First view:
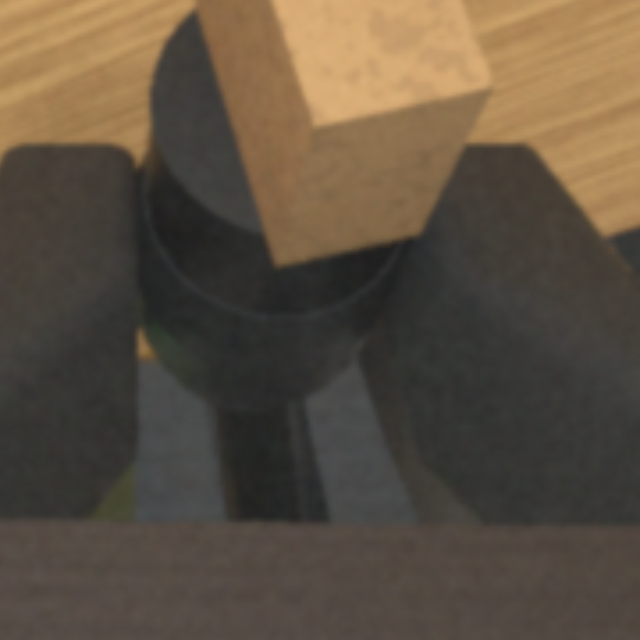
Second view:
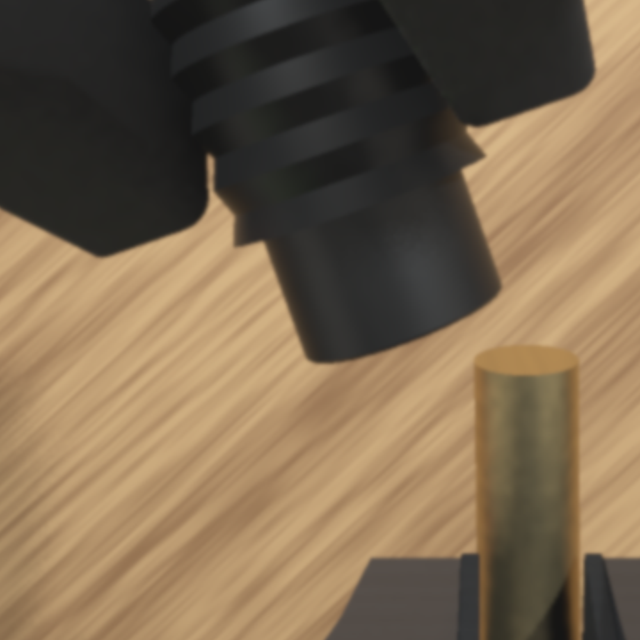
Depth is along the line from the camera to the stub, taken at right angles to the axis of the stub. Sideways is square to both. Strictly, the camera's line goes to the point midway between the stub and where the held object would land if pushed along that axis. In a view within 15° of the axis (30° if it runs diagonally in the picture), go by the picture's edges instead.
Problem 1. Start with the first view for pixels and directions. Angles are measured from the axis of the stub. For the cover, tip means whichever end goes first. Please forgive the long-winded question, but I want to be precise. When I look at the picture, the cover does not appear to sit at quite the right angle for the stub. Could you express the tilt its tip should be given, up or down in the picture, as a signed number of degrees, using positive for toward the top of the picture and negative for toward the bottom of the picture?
+11°
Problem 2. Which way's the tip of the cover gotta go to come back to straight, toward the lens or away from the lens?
Toward
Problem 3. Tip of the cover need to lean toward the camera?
Yes
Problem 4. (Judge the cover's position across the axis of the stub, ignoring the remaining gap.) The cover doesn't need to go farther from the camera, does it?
Yes, it does.
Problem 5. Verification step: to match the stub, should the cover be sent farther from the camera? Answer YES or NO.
YES
